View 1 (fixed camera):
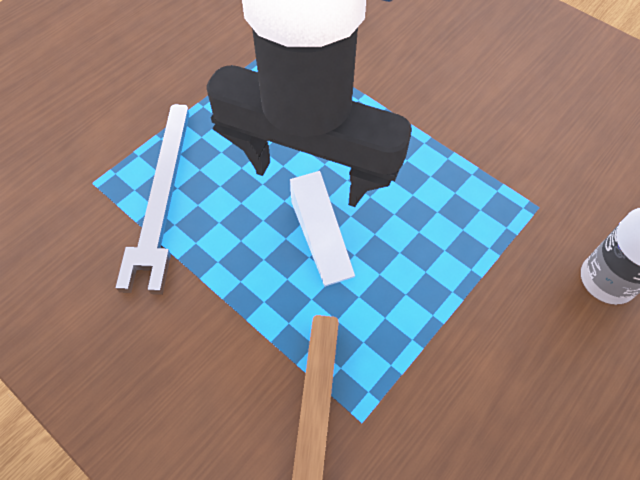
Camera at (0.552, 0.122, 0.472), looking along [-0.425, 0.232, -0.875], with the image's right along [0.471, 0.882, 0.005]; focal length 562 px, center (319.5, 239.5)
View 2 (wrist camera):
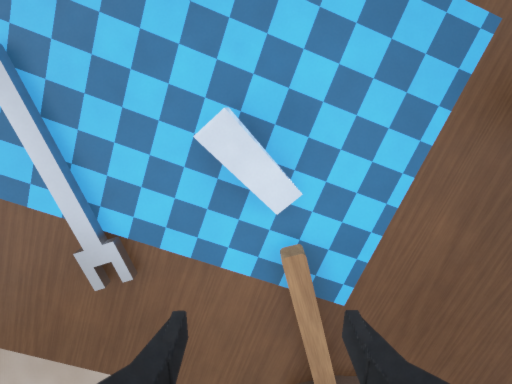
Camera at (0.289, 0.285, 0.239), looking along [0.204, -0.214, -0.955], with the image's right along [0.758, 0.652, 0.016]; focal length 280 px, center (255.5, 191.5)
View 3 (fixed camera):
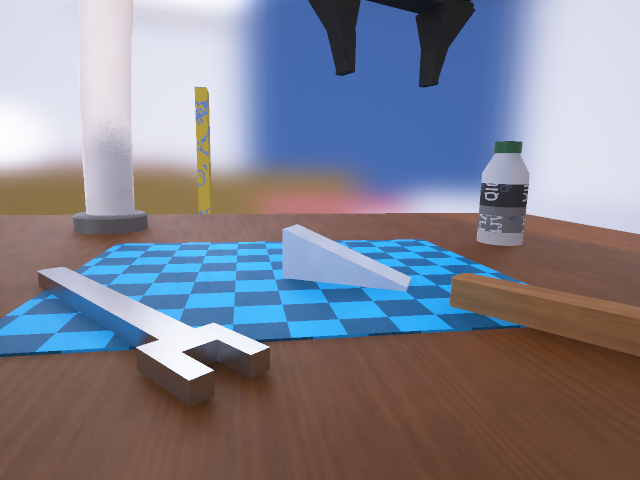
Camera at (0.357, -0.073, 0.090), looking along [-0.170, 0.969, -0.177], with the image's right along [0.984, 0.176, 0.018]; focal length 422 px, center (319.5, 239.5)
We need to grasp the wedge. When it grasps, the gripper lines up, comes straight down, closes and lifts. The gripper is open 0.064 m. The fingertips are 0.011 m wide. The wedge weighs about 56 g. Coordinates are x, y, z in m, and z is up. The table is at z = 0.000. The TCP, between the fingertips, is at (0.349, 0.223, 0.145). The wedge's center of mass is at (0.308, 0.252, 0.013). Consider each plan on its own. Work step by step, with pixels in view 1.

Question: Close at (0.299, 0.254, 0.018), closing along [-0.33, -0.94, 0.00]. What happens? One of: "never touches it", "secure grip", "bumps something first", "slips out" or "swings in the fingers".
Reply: Open fingertips: (281, 212) and (347, 203)
Their height above the table: 0.018 m
Way in: clear.
The fingers overlap it by 0.015 m from their tips.
Width at the pads: 0.032 m
Once gripped, the pads press on it about 10° from head-on.
Weight: about 56 g
Center of mass: (317, 219), 0.010 m horizontally from the middle of where it's gripped
The pads can hold that.
Answer: secure grip

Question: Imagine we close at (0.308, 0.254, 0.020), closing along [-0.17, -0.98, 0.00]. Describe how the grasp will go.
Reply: Open fingertips: (286, 223) and (351, 205)
Their height above the table: 0.020 m
Way in: clear.
The fingers overlap it by 0.009 m from their tips.
Width at the pads: 0.029 m
Once gripped, the pads press on it head-on.
Weight: about 56 g
Center of mass: (317, 219), 0.001 m horizontally from the middle of where it's gripped
The pads can hold that.
Answer: It's held firmly, and lifts cleanly.

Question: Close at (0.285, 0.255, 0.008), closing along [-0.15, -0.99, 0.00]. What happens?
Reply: Open fingertips: (277, 211) and (339, 193)
Their height above the table: 0.008 m
Way in: clear.
The fingers overlap it by 0.030 m from their tips.
Width at the pads: 0.029 m
Once gripped, the pads press on it head-on.
Weight: about 56 g
Center of mass: (317, 219), 0.024 m horizontally from the middle of where it's gripped
The pads can hold that.
Answer: It's held firmly, and lifts cleanly.

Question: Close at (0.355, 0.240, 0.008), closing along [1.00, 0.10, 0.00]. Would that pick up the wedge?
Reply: Open fingertips: (310, 240) and (350, 292)
Their height above the table: 0.008 m
Way in: a finger hits the wedge at (313, 225).
Answer: No.

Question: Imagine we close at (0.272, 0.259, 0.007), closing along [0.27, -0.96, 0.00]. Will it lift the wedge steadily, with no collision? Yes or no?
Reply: Open fingertips: (282, 210) and (329, 173)
Their height above the table: 0.007 m
Way in: clear.
The fingers overlap it by 0.032 m from their tips.
They meet a corner or a slope.
That's too steep for friction to hold.
Answer: No

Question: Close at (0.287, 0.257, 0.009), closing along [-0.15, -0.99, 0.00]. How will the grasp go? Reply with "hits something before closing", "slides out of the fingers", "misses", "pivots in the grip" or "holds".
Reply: Open fingertips: (280, 212) and (342, 194)
Their height above the table: 0.009 m
Way in: clear.
The fingers overlap it by 0.028 m from their tips.
Width at the pads: 0.029 m
Once gripped, the pads press on it head-on.
Weight: about 56 g
Center of mass: (317, 219), 0.022 m horizontally from the middle of where it's gripped
The pads can hold that.
Answer: holds
